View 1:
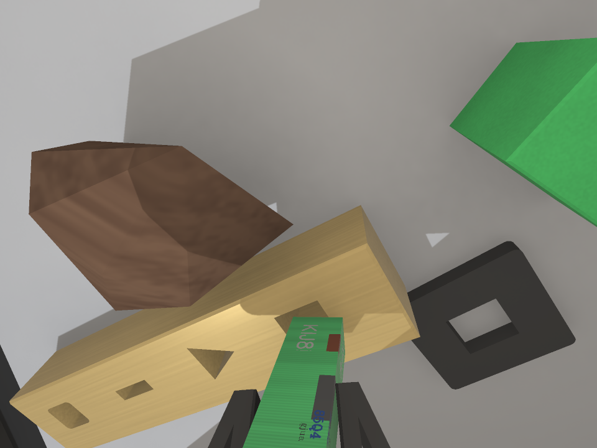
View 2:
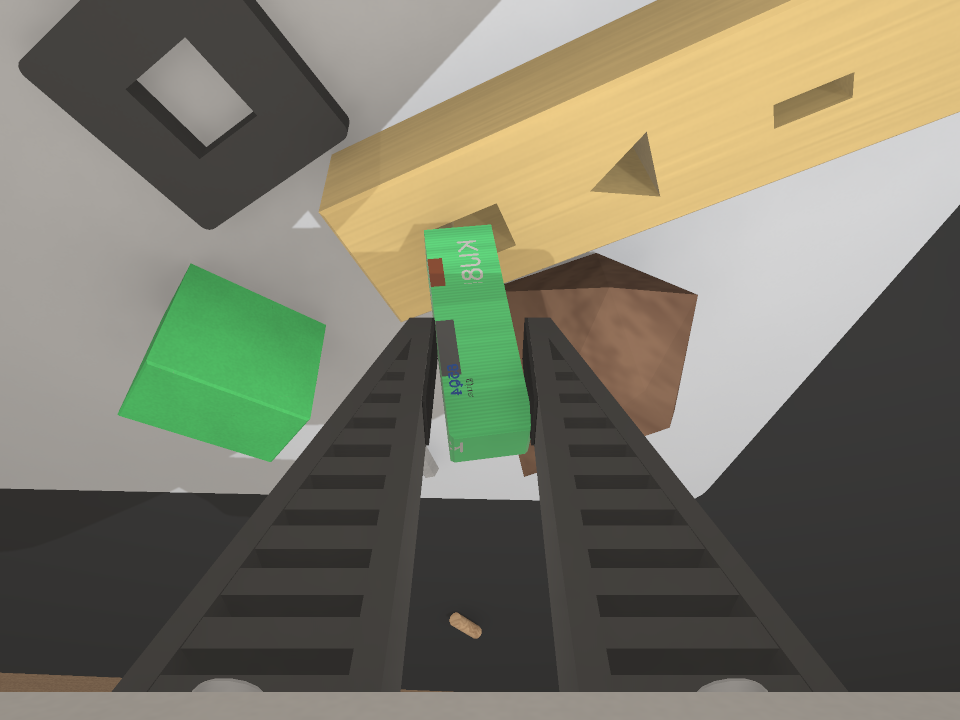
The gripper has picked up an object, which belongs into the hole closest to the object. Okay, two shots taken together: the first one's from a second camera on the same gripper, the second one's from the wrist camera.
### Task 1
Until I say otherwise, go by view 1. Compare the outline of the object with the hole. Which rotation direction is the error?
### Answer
Clockwise
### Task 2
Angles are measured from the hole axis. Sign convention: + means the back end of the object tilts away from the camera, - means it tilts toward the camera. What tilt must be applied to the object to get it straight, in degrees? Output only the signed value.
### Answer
+10
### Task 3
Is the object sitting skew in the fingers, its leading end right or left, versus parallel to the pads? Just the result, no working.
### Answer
Right
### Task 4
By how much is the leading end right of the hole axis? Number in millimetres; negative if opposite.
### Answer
4
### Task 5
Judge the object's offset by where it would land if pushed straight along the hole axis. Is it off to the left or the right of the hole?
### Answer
right
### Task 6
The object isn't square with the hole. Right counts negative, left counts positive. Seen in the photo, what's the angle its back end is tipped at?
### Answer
6°
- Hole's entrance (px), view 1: (305, 323)
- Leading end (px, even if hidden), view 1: (319, 333)
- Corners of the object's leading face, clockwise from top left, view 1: (296, 317), (340, 318), (342, 348), (299, 347)
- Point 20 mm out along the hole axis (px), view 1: (299, 378)
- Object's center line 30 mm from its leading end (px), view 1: (301, 413)
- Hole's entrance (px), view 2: (476, 237)
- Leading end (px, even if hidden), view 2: (457, 244)
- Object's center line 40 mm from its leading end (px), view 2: (483, 401)
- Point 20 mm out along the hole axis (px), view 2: (482, 294)
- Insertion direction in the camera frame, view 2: [-0.07, -0.73, 0.68]
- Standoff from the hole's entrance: 3 mm
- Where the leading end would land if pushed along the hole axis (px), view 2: (456, 235)
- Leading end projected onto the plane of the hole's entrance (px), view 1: (319, 325)
